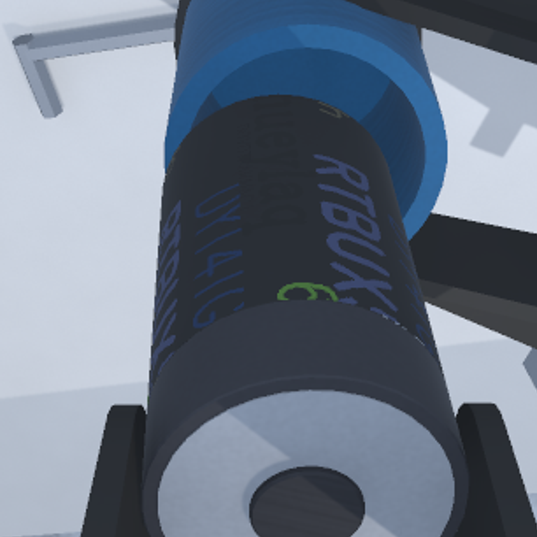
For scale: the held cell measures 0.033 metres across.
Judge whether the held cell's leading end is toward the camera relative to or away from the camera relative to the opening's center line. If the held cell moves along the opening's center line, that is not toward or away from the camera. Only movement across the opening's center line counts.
away
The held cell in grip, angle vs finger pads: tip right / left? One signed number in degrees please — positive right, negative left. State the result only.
-2
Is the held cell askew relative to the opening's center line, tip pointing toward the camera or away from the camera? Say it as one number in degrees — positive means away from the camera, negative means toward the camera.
-1
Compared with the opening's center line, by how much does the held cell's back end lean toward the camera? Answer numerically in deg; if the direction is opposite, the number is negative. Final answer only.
-1
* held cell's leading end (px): x=277, y=201
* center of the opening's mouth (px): x=305, y=164
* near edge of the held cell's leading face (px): x=272, y=93
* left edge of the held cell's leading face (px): x=162, y=208
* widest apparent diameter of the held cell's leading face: 229 px
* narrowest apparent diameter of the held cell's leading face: 202 px
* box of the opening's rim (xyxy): [186, 47, 425, 265]
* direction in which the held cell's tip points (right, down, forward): [-0.05, -0.63, 0.78]
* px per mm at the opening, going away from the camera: 6.3
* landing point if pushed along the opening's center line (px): x=277, y=186
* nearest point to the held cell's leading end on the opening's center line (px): x=306, y=178
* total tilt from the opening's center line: 2°
